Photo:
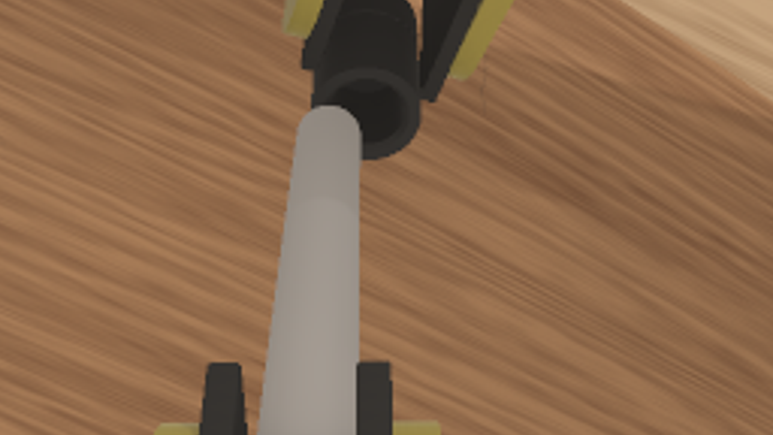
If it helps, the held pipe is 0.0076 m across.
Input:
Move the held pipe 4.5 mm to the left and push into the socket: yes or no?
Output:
No. That move goes the wrong way. Tilt the held pipe's tail end 14.4 deg away from the viewer, pivoting on its leading end. Move the held pipe 4.5 mm to the right. Then guide it straight in.
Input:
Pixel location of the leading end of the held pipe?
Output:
[328, 135]
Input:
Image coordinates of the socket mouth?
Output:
[366, 115]
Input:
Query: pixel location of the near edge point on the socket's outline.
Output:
[367, 82]
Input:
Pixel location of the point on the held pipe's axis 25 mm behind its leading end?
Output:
[323, 212]
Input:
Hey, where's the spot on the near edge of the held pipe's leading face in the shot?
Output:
[329, 105]
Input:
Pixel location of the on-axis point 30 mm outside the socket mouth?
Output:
[365, 264]
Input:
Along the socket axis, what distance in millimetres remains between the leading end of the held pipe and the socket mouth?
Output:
5.6 mm
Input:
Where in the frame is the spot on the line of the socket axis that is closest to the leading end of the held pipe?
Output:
[365, 139]
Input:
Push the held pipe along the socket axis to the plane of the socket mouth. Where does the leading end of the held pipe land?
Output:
[329, 111]
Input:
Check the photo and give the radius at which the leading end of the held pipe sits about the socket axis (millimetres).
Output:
4.5
